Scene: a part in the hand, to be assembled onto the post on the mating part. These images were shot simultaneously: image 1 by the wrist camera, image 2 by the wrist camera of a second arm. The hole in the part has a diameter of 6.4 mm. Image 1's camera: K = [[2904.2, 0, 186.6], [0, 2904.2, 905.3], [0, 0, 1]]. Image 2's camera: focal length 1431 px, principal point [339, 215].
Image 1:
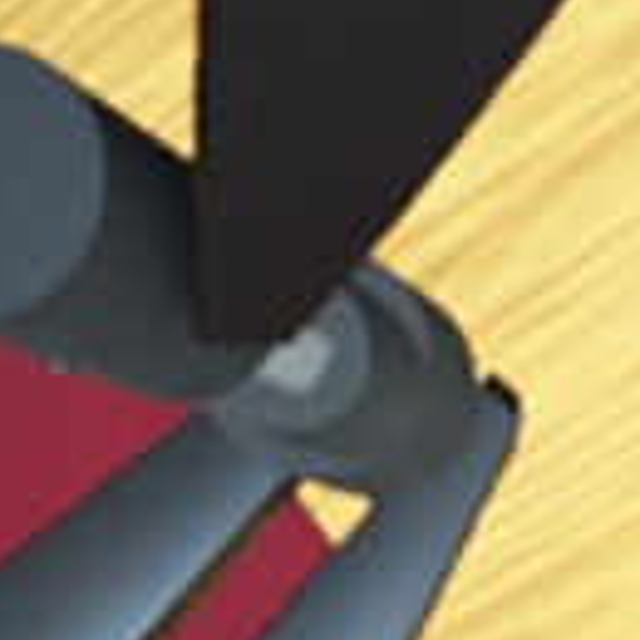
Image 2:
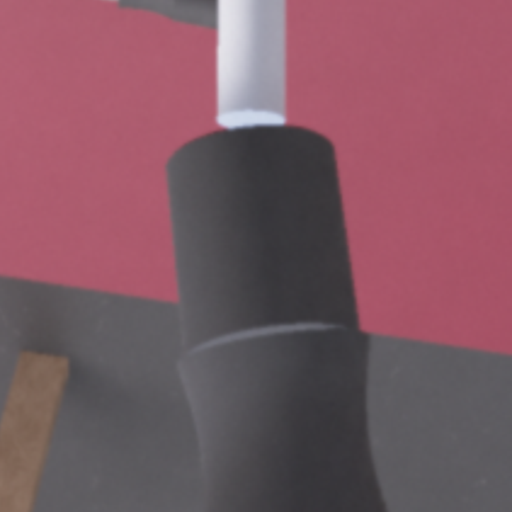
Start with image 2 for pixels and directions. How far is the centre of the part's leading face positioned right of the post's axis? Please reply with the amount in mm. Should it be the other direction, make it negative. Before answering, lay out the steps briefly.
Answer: Leading end at [250, 158], post at [251, 120]
Gap along the axis ≈ 3.5 mm
Pushed straight on, it lands at [250, 120]
Its miss has a component of 0.3 px left
Scale that way ≈ 11.04 px/mm
Offset = 0.3 / 11.04 = 0.0 mm
Final answer: 0.0

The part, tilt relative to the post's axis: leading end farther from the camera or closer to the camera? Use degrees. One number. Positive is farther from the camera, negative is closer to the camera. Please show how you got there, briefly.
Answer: If it were straight, the part would be seen about 75° from end-on
It's seen about 67° from end-on
Its rear end leans 75 - 67 = 8° closer to the camera, so its leading end points farther from the camera
Final answer: 8

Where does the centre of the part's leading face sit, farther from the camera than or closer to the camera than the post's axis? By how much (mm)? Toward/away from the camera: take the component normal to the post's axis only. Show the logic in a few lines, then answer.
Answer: Leading end at [250, 158], post at [251, 120]
Gap along the axis ≈ 3.5 mm
Pushed straight on, it lands at [250, 120]
Its miss has a component of 0.0 px closer to the camera
Scale that way ≈ 3.1 px/mm
Offset = 0.0 / 3.1 = 0.0 mm
Final answer: 0.0 mm

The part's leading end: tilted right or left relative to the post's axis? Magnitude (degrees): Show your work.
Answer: Leading end at [250, 158]
30 mm back along its center line: [290, 489]
If it were straight, that would be at [246, 496]
The difference has a component of 43.2 px right
At about 11.87 px/mm, that's 43.2 / 11.87 = 3.6 mm
Its rear end leans asin(3.6 / 30) = 7° that way, so its leading end points left
Final answer: Left, 7 deg
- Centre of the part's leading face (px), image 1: [374, 390]
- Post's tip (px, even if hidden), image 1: [375, 397]
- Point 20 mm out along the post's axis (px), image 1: [365, 356]
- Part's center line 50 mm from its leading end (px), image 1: [175, 287]
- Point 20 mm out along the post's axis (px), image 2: [248, 339]
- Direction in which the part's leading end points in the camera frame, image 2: [-0.13, -0.93, 0.34]
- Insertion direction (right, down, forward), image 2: [0.00, -0.98, 0.22]
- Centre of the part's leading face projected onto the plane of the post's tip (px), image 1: [375, 397]
